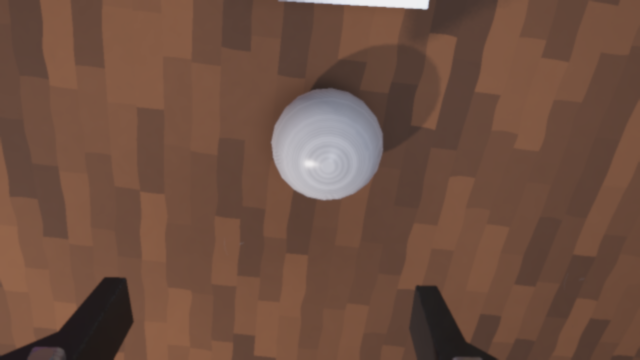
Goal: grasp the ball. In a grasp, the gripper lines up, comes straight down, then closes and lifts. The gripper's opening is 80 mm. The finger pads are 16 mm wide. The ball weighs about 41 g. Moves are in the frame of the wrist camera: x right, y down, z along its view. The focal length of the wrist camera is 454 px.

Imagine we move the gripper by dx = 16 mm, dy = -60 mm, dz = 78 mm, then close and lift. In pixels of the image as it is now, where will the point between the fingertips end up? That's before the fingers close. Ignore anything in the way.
(325, 126)

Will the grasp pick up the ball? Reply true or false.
true
